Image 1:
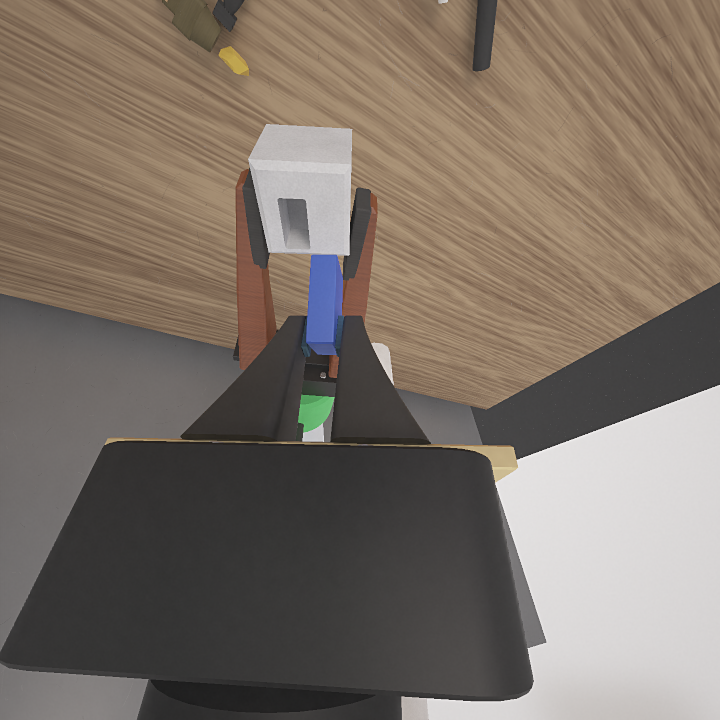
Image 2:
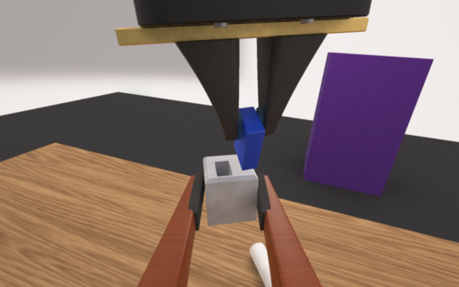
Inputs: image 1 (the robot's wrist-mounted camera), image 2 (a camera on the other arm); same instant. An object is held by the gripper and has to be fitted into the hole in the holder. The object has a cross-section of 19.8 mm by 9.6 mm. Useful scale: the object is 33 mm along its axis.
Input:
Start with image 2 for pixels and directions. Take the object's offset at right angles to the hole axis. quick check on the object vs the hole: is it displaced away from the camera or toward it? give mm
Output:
toward the camera, 7.4 mm
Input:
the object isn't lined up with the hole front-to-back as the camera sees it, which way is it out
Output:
forward, toward the camera
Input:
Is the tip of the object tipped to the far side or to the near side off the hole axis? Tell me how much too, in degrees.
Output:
Far side, 26°
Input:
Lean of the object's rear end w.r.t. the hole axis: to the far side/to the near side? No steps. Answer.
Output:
Near side
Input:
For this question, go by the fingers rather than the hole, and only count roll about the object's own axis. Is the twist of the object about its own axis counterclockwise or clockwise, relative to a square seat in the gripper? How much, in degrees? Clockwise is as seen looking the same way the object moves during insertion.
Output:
0°
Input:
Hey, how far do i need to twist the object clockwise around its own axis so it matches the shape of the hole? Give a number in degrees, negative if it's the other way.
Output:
6
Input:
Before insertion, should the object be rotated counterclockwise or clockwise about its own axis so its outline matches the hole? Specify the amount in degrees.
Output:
Clockwise, 6°
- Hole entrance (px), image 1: (295, 225)
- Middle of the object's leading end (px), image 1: (328, 267)
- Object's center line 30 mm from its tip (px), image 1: (324, 341)
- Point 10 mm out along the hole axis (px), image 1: (291, 240)
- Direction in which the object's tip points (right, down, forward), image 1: [0.03, -0.98, 0.18]
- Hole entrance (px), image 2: (223, 168)
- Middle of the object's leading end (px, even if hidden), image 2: (245, 157)
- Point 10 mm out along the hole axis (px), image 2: (222, 155)
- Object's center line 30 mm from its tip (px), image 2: (250, 122)
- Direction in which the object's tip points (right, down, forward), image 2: [-0.04, 0.66, 0.75]
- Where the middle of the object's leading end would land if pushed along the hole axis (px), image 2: (244, 173)
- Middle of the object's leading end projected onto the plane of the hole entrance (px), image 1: (329, 249)
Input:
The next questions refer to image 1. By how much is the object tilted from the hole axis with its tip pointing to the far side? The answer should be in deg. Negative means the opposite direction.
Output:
-26
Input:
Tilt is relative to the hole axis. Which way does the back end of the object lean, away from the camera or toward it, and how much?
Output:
Away from the camera, 26 degrees.
